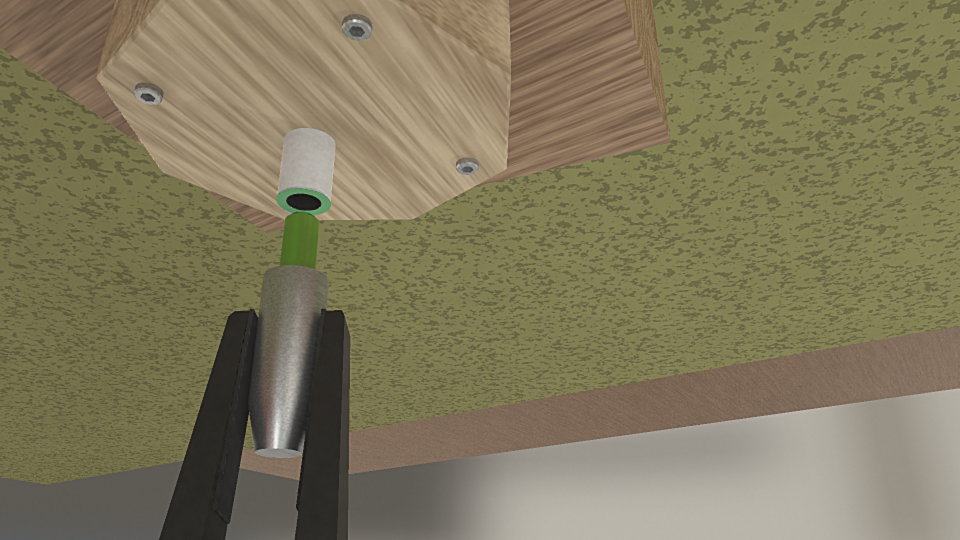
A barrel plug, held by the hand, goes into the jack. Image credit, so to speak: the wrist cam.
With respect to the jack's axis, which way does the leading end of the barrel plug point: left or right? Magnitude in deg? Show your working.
Leading end at [302, 217]
30 mm back along its center line: [284, 397]
If it were straight, that would be at [284, 397]
The difference has a component of 0.0 px right
At about 7.06 px/mm, that's 0.0 / 7.06 = 0.0 mm
Its back end leans asin(0.0 / 30) = 0° that way
So: 0 degrees

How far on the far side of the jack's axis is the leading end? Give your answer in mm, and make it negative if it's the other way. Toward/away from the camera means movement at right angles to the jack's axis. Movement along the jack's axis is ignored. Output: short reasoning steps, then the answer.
Leading end at [302, 217], jack at [303, 202]
Gap along the axis ≈ 5.1 mm
Pushed straight in, it lands at [305, 190]
Its miss has a component of 12.1 px towards the camera
Scale that way ≈ 2.99 px/mm
Offset = 12.1 / 2.99 = 4.0 mm
So: -4.0

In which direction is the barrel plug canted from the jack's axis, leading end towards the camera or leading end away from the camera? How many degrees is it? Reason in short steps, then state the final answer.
Leading end at [302, 217]
30 mm back along its center line: [284, 397]
If it were straight, that would be at [284, 397]
The difference has a component of 0.0 px towards the camera
At about 1.86 px/mm, that's 0.0 / 1.86 = 0.0 mm
Its back end leans asin(0.0 / 30) = 0° that way
So: 0 degrees

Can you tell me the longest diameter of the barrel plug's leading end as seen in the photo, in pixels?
24

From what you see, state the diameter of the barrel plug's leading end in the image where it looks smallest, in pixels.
11

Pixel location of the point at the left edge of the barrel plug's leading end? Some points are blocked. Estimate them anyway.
[290, 215]

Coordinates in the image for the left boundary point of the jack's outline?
[286, 200]

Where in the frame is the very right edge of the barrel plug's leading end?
[314, 218]

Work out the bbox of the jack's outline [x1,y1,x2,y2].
[286, 193, 321, 210]

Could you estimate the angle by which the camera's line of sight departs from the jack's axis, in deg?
61

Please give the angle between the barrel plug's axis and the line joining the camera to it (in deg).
62

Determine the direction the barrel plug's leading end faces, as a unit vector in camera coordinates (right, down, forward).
[-0.01, -0.91, 0.42]

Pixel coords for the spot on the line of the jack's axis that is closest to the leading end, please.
[301, 228]
